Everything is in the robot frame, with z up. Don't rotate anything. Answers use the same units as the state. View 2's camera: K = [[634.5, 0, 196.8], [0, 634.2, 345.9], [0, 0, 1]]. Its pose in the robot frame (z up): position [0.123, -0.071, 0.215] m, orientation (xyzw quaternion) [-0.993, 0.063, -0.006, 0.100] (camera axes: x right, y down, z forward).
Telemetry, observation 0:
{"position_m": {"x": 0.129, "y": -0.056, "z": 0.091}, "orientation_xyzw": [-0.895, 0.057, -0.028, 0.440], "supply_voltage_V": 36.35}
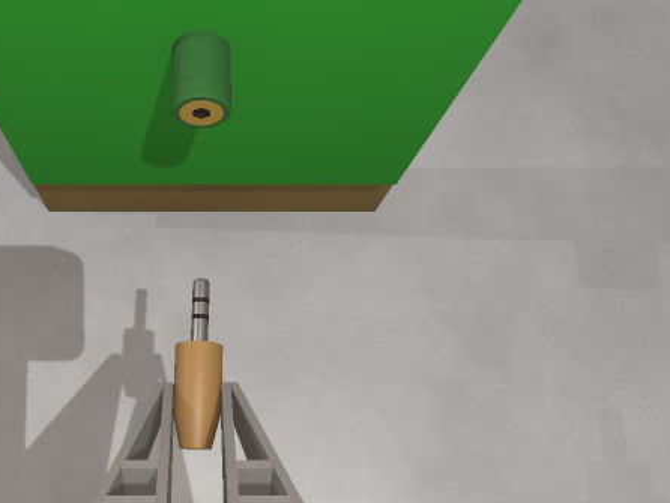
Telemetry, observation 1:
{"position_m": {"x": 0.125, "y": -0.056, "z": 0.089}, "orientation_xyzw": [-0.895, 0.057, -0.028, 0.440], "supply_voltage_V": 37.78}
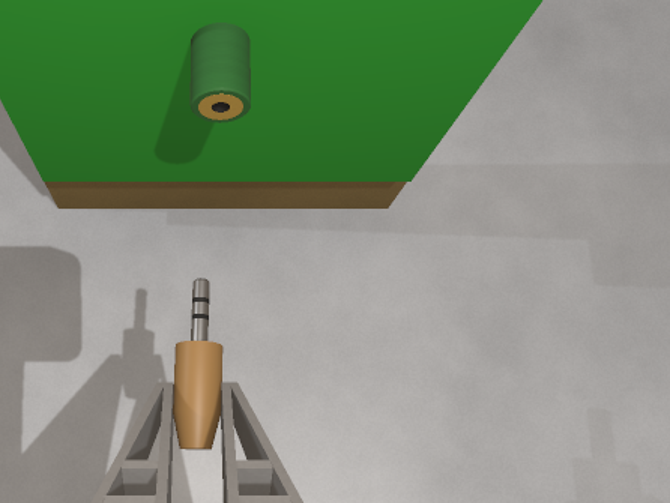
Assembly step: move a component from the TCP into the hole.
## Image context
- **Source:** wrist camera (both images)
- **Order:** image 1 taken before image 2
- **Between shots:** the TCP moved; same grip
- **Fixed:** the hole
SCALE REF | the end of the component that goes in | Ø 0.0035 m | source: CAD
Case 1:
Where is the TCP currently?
{"x": 0.125, "y": -0.056, "z": 0.089}

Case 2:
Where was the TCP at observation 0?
{"x": 0.129, "y": -0.056, "z": 0.091}
